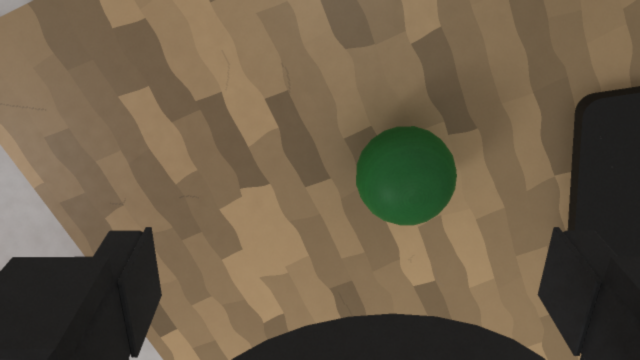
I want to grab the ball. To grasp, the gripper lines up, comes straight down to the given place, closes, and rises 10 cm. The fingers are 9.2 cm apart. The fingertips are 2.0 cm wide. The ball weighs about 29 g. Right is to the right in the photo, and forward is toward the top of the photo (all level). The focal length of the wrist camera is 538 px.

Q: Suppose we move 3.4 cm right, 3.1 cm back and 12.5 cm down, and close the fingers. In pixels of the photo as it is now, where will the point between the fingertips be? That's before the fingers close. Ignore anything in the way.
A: (404, 162)

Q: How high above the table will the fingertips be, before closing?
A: 1.1 cm

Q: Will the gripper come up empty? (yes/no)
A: no

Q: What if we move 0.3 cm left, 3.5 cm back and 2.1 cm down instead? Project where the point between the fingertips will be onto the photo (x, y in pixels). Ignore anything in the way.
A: (334, 315)

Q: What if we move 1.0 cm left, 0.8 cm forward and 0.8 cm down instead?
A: (308, 215)

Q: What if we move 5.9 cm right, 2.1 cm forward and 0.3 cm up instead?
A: (627, 188)

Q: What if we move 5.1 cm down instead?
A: (341, 169)

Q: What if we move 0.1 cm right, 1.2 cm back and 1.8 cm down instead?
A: (350, 261)

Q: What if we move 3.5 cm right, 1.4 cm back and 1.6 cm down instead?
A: (474, 267)

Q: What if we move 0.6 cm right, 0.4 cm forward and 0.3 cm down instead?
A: (378, 240)
